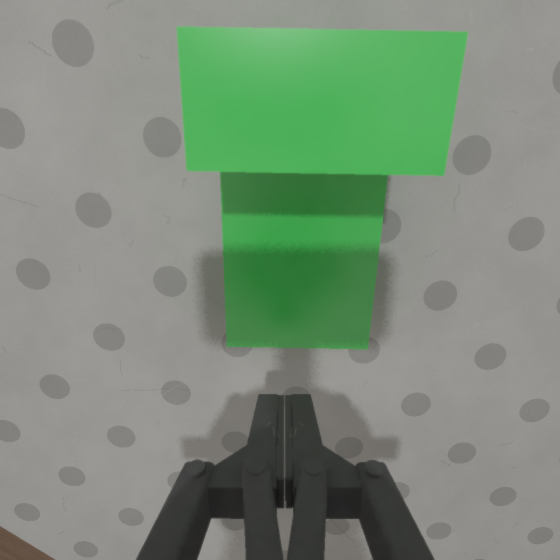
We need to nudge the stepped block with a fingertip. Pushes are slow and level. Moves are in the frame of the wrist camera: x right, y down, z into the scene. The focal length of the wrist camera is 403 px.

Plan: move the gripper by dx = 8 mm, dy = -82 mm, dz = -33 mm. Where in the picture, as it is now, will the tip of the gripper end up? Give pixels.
(318, 121)

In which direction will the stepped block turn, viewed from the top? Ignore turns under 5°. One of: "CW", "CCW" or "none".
none

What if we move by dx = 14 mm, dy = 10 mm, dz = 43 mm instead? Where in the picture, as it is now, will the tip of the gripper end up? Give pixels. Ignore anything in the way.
(315, 399)

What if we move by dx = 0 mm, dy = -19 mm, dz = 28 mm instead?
(283, 339)

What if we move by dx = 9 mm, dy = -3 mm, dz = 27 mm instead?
(306, 377)

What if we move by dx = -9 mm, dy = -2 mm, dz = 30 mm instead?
(261, 380)

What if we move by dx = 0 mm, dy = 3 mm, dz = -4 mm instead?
(284, 420)
